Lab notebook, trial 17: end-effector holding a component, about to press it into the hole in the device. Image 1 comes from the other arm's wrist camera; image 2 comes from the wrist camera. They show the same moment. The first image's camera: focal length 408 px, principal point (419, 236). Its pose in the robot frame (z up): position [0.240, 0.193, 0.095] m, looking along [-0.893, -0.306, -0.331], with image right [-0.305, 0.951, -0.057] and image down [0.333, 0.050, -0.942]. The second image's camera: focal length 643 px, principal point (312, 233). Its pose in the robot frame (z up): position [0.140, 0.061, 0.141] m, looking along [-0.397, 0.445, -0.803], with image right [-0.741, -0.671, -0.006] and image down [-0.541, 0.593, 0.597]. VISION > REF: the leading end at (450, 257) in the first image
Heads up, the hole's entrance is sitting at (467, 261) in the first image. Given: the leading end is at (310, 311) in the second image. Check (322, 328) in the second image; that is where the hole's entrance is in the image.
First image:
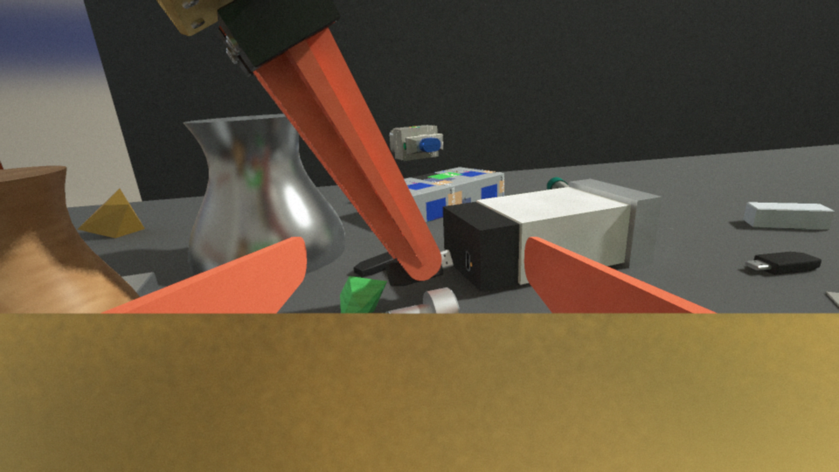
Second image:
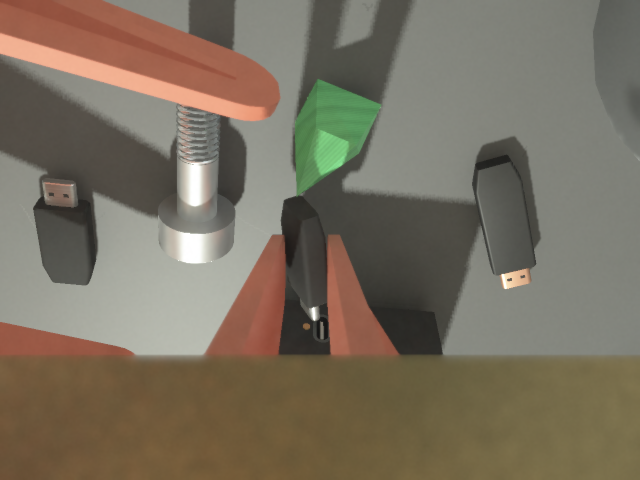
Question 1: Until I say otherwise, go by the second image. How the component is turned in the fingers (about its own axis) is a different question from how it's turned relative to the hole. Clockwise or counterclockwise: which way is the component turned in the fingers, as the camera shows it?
counterclockwise
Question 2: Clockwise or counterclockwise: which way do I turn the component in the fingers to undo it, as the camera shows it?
clockwise
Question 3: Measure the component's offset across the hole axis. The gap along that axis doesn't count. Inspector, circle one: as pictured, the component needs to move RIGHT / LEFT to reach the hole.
Right
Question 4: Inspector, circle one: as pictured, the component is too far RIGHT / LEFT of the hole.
Left
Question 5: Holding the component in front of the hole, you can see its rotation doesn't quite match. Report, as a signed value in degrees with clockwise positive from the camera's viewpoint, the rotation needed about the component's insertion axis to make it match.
+26 degrees
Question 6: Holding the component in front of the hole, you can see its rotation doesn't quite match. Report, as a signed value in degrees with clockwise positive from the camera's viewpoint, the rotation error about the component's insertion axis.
-26 degrees
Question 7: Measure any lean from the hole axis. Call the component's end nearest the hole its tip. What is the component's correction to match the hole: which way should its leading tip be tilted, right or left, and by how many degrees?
Left, 10 degrees
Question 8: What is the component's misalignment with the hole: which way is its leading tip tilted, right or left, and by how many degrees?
Right, 10 degrees
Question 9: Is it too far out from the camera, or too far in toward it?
Too far in toward the camera, 6 mm.
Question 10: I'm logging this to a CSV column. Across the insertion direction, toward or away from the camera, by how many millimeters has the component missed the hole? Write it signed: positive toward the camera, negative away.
6
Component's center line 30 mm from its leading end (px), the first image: (393, 273)
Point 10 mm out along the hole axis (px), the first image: (449, 264)
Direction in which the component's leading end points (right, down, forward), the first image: [0.88, -0.21, 0.43]
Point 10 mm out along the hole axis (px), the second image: (326, 301)
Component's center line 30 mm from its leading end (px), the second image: (301, 216)
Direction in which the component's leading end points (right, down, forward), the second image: [0.07, 0.81, 0.59]
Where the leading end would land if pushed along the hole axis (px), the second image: (305, 341)
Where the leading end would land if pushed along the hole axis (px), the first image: (471, 254)
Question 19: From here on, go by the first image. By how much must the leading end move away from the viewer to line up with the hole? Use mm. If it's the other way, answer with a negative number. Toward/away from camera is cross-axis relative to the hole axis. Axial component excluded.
6
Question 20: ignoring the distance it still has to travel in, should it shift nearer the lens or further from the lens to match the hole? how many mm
further from the lens, 6 mm
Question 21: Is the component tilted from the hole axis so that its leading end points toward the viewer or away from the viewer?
Away
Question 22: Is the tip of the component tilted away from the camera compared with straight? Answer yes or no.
yes
